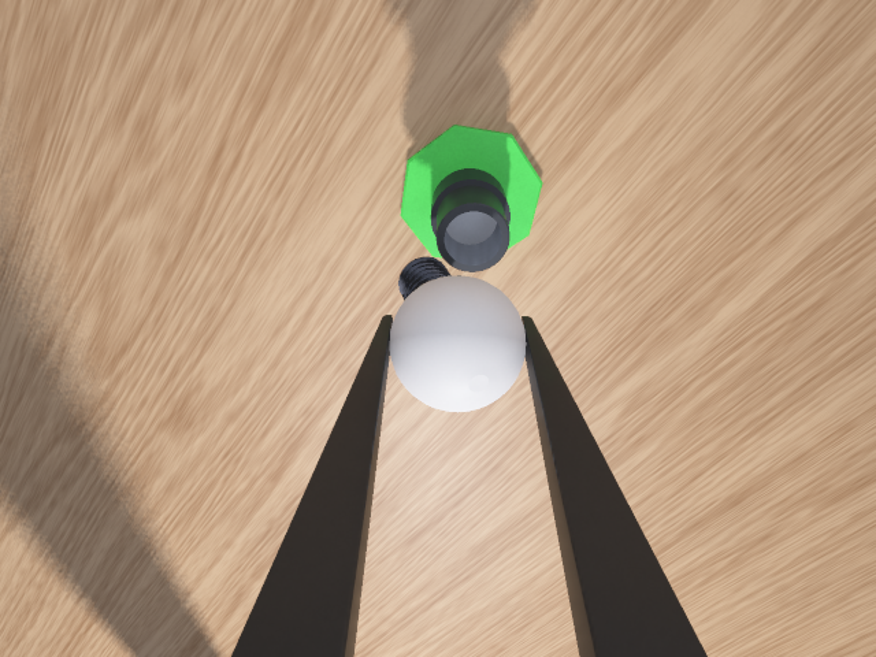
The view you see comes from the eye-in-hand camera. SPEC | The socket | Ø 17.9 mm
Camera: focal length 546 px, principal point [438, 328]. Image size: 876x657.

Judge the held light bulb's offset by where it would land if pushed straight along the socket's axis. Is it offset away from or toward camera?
Away
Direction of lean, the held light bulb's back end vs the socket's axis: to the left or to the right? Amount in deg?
right, 15.3°
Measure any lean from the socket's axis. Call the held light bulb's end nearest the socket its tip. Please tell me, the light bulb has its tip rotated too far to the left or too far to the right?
Too far to the left.
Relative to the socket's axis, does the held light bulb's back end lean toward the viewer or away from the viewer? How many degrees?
away, 1.0°
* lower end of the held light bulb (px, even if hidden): [423, 279]
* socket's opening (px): [473, 239]
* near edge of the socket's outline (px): [473, 211]
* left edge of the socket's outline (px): [444, 239]
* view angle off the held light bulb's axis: 29.8°
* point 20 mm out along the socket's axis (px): [476, 266]
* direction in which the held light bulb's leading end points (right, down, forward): [-0.26, -0.51, 0.82]
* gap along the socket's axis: 2.2 mm
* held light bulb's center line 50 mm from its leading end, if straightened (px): [417, 372]
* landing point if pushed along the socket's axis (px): [423, 276]
